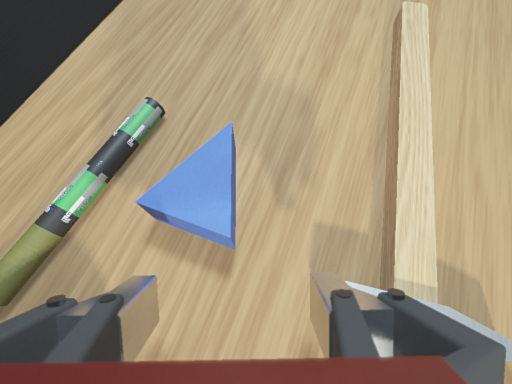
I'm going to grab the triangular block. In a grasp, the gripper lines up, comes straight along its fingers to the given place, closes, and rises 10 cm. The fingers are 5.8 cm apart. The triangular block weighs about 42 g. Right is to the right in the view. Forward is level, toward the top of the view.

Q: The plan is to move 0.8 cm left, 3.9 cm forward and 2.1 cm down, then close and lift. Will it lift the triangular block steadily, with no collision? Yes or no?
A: No

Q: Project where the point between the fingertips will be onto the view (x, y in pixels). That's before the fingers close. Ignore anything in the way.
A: (225, 217)

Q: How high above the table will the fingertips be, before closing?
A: 2.0 cm

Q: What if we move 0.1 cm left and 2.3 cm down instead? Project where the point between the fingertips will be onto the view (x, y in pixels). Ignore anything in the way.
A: (236, 299)

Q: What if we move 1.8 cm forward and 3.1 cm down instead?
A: (240, 263)

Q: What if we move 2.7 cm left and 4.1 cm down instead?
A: (190, 300)
